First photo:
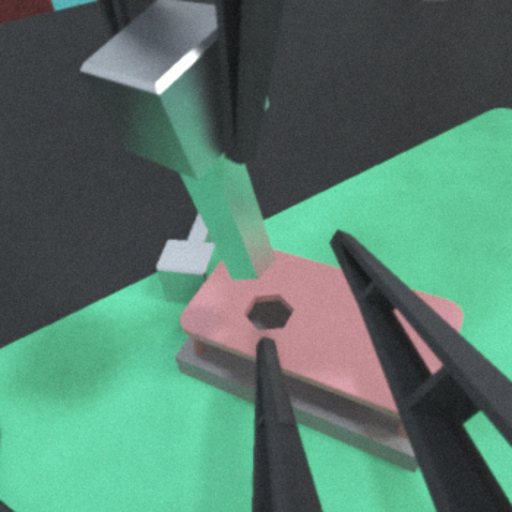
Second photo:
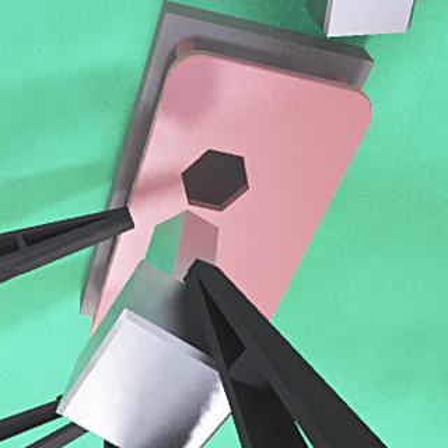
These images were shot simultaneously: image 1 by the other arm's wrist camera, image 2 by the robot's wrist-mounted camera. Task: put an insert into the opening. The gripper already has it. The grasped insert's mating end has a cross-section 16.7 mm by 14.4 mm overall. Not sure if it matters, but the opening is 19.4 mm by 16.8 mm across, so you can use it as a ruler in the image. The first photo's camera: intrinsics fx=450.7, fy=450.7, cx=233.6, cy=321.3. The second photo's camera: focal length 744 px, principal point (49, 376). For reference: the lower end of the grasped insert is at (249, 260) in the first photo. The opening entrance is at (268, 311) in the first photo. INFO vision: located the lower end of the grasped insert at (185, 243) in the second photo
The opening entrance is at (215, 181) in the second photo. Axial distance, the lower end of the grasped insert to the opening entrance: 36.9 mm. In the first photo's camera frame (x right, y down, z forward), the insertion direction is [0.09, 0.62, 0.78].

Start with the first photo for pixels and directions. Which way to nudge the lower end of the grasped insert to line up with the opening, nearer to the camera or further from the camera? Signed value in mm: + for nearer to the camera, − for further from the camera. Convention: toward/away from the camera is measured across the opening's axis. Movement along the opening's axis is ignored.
-9.9
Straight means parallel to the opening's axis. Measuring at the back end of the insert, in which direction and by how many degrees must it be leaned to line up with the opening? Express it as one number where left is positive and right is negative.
-11°
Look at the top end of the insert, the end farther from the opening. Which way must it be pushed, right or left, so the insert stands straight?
Right
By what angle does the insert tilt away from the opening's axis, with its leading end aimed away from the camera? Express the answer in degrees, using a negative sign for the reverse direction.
7
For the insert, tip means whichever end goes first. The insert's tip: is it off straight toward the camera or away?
Away, by 7°.
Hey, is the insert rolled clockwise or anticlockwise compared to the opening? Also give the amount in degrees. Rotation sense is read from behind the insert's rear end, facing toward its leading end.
14 degrees clockwise
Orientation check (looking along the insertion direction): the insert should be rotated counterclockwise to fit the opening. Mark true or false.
True
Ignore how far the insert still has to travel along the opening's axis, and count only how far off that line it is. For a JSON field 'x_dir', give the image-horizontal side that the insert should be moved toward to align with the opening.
right
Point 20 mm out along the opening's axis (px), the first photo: (267, 274)
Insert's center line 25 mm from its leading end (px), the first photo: (225, 201)
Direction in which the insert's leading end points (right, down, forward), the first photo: [0.28, 0.49, 0.82]
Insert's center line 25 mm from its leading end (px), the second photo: (175, 290)
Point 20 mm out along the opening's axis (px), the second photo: (224, 218)
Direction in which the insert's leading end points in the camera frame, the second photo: [0.23, -0.52, 0.82]
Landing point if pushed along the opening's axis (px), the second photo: (175, 171)
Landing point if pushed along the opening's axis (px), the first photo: (255, 333)
